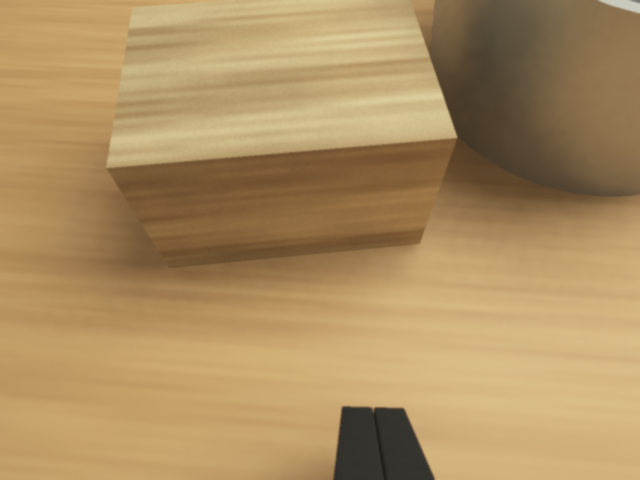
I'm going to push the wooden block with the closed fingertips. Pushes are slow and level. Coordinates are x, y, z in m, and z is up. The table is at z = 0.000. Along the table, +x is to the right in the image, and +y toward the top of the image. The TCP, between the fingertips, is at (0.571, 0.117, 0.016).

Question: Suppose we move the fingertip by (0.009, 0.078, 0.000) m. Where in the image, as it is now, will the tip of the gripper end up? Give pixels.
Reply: (386, 160)

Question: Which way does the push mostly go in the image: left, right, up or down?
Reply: up

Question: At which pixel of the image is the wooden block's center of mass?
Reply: (284, 132)

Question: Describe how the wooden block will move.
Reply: It slides, and turns counterclockwise by about 30° (seen from above).
